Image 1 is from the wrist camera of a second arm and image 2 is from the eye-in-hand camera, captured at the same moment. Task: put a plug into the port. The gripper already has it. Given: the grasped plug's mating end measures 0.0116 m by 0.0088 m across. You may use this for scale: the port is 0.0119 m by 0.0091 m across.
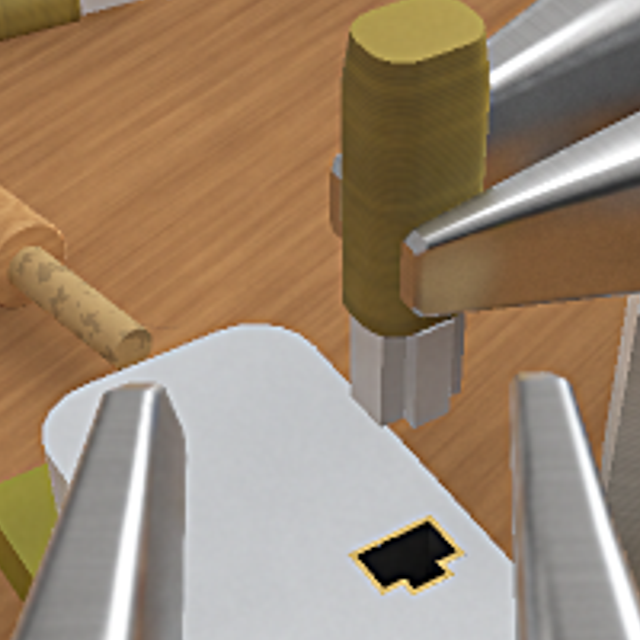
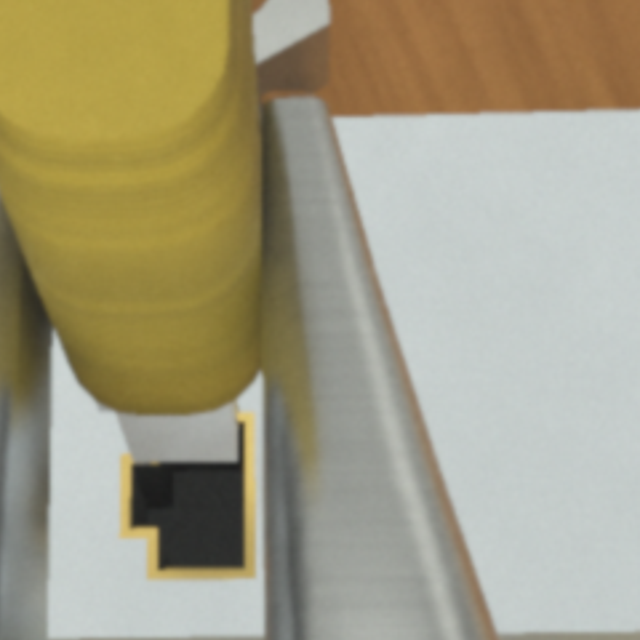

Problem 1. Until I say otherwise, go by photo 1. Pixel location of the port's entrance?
x=406, y=554
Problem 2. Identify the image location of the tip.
x=405, y=395
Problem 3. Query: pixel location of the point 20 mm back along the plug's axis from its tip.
x=410, y=264
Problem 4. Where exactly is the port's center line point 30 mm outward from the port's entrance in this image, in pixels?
x=413, y=392
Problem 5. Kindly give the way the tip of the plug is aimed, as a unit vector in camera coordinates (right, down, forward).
[-0.02, 0.65, 0.76]
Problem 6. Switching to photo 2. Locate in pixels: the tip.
x=185, y=374
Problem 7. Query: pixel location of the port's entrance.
x=201, y=494
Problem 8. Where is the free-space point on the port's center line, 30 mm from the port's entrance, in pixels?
x=171, y=378
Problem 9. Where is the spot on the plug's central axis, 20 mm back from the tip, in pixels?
x=161, y=261
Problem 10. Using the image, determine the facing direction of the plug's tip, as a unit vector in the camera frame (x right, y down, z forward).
[0.05, 0.34, 0.94]
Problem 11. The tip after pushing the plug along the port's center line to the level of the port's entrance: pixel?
x=212, y=488
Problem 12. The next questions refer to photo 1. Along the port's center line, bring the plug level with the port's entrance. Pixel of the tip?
x=399, y=551
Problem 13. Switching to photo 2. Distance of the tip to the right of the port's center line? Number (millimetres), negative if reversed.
0.9
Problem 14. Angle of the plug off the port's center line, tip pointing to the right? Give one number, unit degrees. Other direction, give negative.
0
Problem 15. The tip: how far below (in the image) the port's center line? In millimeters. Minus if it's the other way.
-0.5
